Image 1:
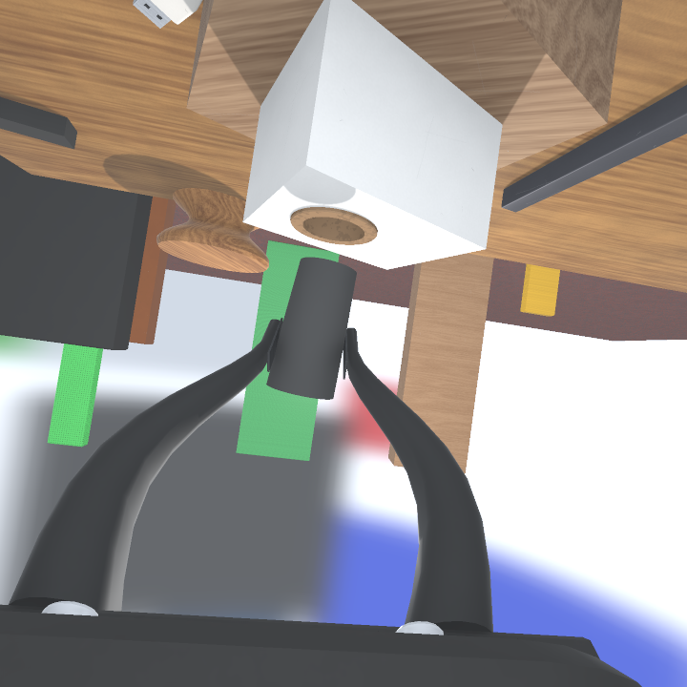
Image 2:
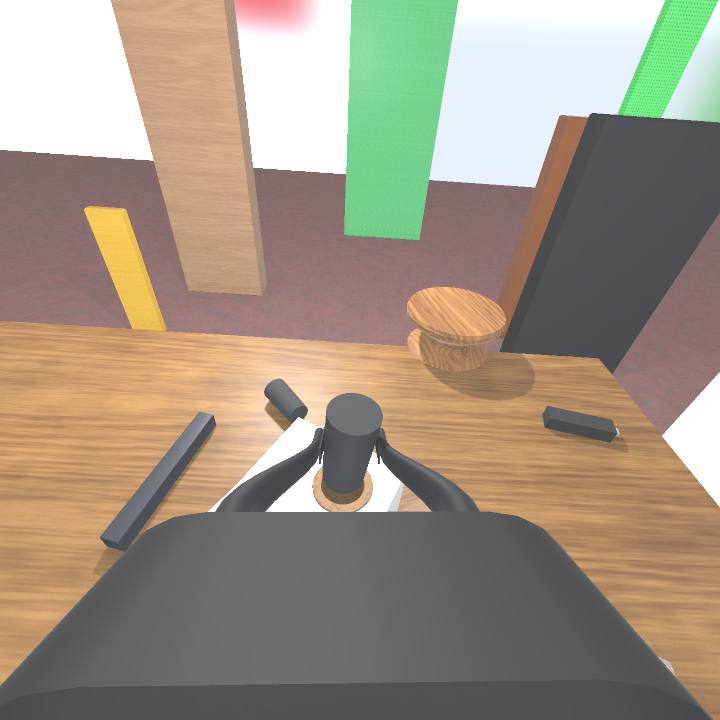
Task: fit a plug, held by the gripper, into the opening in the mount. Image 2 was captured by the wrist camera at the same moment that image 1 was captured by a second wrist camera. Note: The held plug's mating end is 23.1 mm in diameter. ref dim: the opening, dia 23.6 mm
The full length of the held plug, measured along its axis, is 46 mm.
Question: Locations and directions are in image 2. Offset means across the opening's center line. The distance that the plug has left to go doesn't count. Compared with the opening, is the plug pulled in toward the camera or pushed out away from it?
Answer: Pulled in
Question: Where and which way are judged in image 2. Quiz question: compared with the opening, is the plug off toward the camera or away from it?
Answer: Toward it
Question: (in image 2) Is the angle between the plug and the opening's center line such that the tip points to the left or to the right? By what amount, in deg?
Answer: Left, 5°
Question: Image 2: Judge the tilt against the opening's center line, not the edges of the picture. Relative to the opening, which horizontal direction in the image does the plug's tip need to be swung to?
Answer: Right
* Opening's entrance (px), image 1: (333, 230)
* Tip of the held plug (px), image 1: (328, 267)
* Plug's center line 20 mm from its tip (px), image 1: (316, 320)
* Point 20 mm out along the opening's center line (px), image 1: (326, 282)
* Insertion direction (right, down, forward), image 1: [0.14, -0.99, 0.03]
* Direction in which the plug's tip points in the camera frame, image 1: [0.22, -0.97, 0.03]
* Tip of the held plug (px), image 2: (343, 474)
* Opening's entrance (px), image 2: (342, 484)
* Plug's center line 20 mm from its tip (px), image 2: (347, 450)
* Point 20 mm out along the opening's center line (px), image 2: (343, 461)
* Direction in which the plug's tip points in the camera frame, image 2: [-0.14, 0.78, 0.61]
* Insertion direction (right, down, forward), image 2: [-0.06, 0.78, 0.62]
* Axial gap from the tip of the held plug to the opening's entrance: 15.4 mm
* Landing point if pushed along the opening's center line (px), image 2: (342, 491)
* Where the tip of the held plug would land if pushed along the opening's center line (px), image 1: (334, 225)
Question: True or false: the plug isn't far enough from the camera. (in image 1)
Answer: True
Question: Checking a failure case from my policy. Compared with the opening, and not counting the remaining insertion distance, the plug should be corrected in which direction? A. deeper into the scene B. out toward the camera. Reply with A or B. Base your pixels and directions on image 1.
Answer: A
